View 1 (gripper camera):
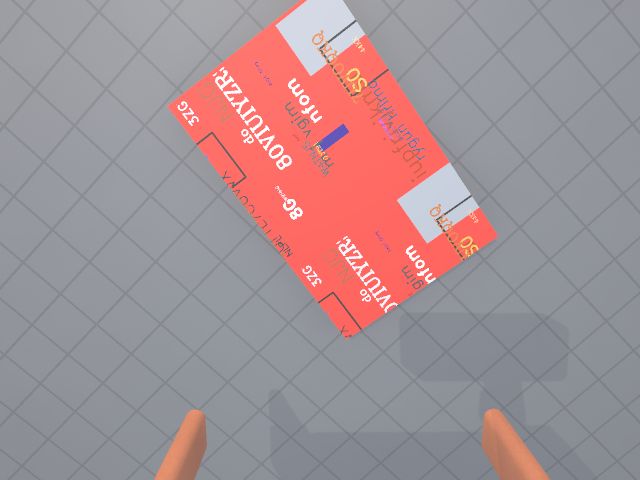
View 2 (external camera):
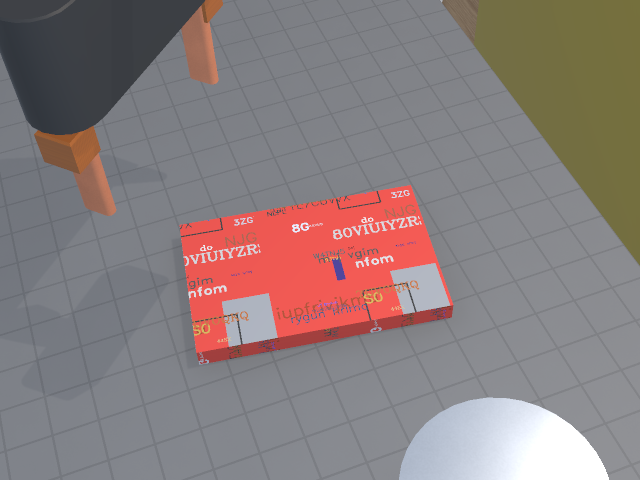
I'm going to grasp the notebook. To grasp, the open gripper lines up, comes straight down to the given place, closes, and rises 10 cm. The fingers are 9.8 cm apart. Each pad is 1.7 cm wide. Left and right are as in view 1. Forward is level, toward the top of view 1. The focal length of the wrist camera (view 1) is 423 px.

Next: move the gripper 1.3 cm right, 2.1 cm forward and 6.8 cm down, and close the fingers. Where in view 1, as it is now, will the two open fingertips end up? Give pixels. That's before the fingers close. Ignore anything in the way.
[265, 306] and [458, 305]

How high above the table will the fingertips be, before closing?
0.5 cm

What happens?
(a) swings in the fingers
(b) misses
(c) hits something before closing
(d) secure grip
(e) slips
e
